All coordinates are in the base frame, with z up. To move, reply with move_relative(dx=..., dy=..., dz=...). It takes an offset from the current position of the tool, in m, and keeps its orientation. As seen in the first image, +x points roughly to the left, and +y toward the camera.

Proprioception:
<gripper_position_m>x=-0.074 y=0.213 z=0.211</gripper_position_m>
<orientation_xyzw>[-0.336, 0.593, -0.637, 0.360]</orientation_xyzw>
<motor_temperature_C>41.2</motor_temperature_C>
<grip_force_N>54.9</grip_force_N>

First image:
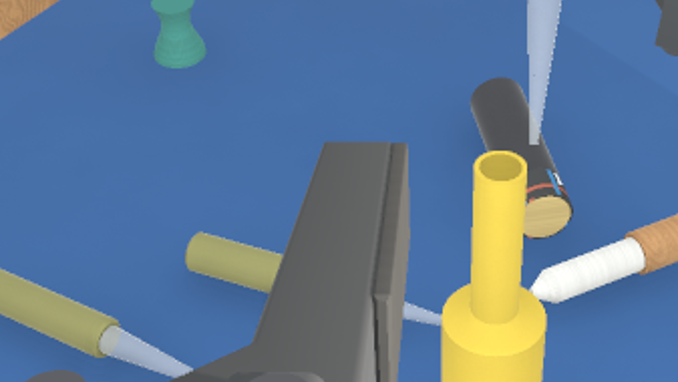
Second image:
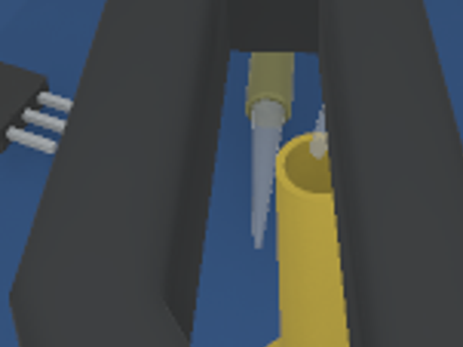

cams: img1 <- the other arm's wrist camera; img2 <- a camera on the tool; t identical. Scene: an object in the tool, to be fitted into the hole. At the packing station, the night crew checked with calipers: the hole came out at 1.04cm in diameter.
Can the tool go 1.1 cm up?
move_relative(dx=0.000, dy=0.000, dz=0.011)
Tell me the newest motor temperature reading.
41.2 C
